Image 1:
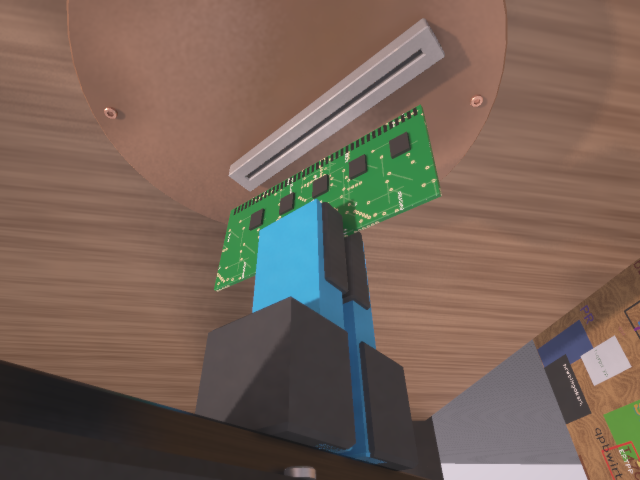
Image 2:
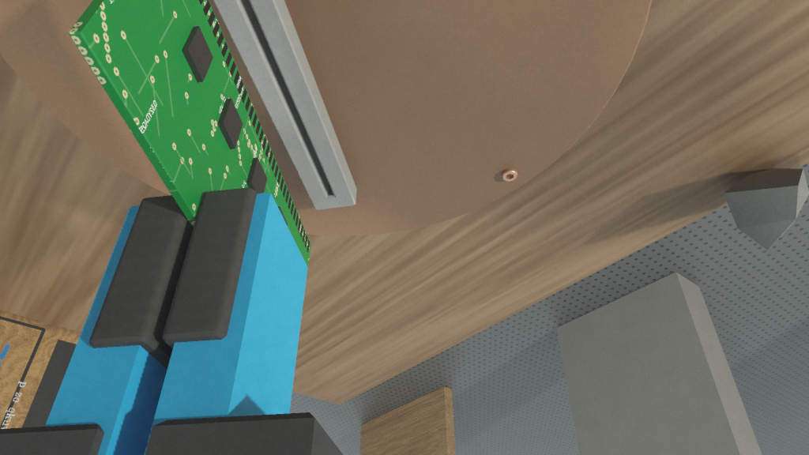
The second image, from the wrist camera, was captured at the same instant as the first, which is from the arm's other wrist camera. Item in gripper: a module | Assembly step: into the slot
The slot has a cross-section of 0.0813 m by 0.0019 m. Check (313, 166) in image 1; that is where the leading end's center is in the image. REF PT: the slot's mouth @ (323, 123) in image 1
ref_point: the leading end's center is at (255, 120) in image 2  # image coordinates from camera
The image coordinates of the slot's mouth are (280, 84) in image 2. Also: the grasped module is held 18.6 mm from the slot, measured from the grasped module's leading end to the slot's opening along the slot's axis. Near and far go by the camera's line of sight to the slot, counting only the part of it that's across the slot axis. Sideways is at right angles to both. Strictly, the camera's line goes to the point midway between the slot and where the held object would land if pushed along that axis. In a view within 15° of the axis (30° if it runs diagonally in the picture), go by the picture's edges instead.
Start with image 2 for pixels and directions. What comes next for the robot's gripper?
Tilt the module's tail end 3° away from the viewer, pivoting on its leading end. Roll it 3° anticlockwise, as seen from its tail end. Move the module 3.5 mm to the right and 4.6 mm away from the viewer. Then guide it straight in.

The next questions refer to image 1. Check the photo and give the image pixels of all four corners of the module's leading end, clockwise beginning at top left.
(234, 208), (414, 107), (417, 110), (237, 210)

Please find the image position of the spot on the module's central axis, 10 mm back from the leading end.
(312, 186)

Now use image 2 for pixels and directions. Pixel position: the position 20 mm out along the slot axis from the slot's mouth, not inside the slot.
(268, 144)

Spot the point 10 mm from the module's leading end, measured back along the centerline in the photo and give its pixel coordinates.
(246, 152)

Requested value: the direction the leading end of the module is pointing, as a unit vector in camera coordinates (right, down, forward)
[0.01, -0.75, 0.66]

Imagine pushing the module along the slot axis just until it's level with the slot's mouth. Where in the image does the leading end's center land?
(268, 64)

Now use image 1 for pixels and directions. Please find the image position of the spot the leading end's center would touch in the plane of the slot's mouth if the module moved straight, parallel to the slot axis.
(312, 133)

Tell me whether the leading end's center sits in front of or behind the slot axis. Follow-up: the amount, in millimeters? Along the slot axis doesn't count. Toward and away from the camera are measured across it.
4.1 mm behind

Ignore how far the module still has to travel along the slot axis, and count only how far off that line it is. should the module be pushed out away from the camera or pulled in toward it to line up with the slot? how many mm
pulled in toward the camera, 4.1 mm
